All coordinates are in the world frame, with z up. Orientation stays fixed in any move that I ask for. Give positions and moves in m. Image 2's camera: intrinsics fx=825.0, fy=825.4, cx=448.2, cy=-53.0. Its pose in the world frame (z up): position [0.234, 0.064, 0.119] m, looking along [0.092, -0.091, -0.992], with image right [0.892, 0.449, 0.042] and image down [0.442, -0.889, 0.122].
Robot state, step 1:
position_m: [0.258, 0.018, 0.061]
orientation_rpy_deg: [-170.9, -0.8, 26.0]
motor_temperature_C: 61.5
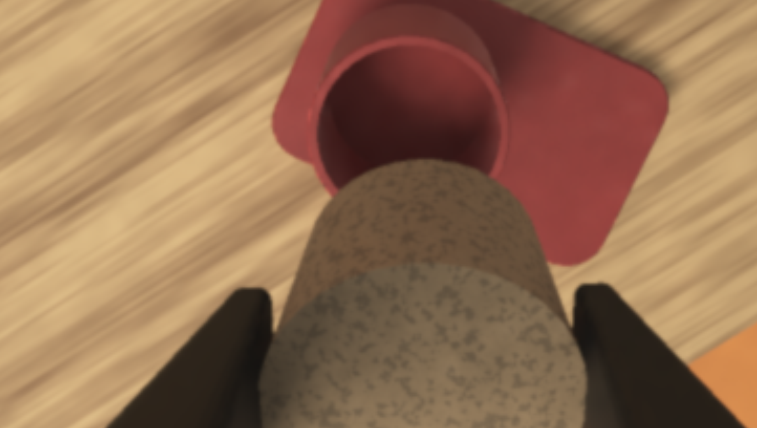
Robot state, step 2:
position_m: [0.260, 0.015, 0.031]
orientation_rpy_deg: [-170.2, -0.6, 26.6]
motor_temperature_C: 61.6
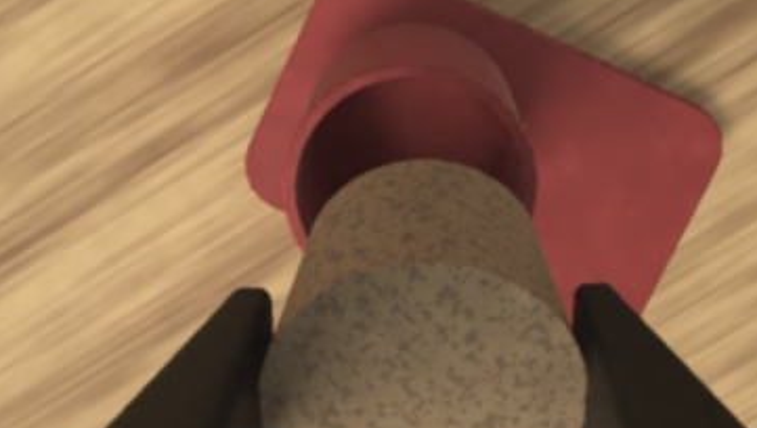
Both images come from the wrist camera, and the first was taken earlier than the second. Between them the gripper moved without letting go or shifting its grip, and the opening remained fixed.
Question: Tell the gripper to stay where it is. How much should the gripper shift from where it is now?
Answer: [0.000, 0.000, 0.000]
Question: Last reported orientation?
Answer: [-170.2, -0.6, 26.6]
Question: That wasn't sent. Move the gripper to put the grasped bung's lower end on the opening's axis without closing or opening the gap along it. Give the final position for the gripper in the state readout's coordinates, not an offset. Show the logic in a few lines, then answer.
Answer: Now at [0.260, 0.015, 0.031]
Move by [-0.004, 0.004, 0.000]
x: 0.260 - 0.004 = 0.256
y: 0.015 + 0.004 = 0.019
z: 0.031 + 0.000 = 0.031
So: [0.256, 0.019, 0.031]
